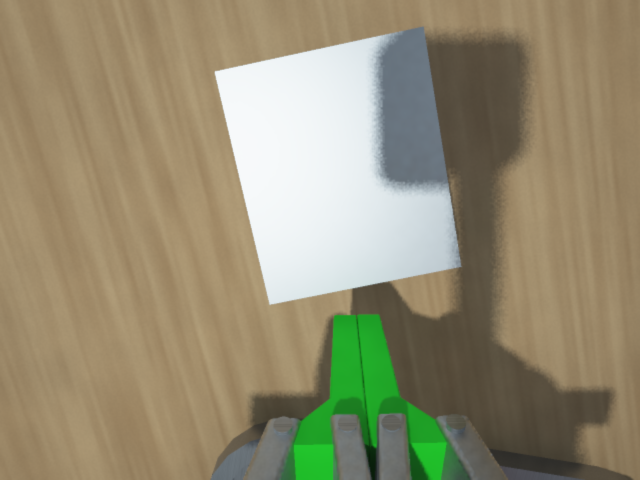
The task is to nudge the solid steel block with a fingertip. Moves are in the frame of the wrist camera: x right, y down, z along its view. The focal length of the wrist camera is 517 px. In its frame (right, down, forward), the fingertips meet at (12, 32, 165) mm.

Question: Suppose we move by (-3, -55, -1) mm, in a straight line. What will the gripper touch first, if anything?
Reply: The solid steel block

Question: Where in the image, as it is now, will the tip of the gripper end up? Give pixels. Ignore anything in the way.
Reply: (345, 166)
